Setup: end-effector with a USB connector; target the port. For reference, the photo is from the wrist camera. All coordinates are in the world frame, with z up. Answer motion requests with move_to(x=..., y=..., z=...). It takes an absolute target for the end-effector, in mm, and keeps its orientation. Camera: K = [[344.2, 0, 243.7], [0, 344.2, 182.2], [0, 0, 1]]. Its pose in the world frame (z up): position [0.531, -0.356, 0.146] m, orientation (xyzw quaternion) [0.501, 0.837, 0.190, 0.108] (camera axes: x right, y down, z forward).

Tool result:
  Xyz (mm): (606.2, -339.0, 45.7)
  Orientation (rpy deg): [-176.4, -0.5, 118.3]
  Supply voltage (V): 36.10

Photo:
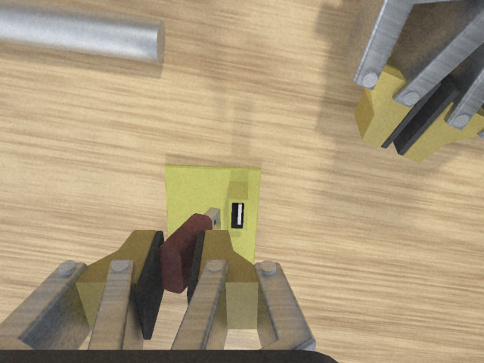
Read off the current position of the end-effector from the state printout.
(606.2, -339.0, 45.7)
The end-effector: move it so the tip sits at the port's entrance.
move_to(x=601.1, y=-331.5, z=43.7)
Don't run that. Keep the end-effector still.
move_to(x=606.2, y=-339.0, z=45.7)
